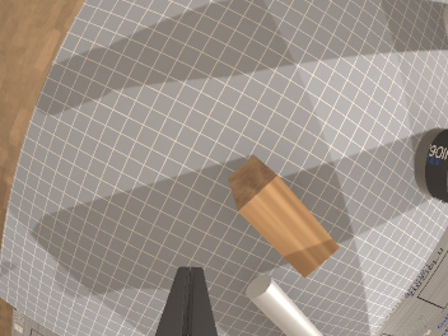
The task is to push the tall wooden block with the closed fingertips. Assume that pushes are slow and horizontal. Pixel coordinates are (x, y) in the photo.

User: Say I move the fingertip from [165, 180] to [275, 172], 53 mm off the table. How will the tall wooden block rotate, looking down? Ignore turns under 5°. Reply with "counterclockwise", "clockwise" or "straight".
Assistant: clockwise
